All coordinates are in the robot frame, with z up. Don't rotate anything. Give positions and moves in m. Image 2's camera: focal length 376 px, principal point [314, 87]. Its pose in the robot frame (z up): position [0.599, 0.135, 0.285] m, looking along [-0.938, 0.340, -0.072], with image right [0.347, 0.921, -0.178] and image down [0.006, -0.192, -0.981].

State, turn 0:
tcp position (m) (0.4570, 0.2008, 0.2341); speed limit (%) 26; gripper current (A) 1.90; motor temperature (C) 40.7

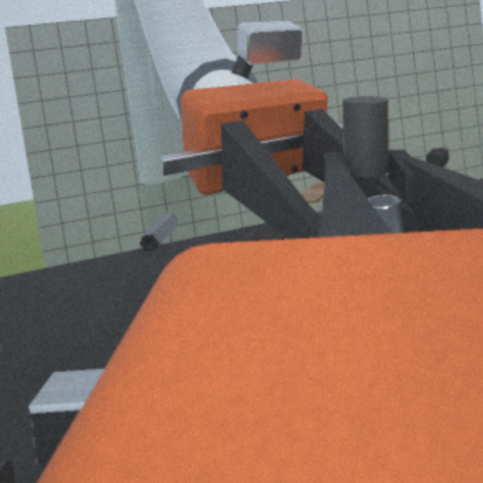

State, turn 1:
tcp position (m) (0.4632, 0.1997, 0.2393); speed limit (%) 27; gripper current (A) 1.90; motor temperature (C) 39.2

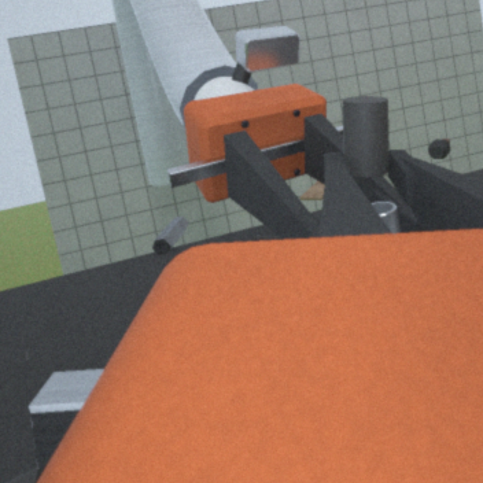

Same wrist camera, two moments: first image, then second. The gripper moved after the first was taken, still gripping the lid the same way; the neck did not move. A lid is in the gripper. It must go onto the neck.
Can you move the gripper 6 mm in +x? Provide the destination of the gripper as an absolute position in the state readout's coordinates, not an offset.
(0.4692, 0.1997, 0.2393)
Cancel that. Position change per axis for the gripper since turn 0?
(0.0062, -0.0011, 0.0052)
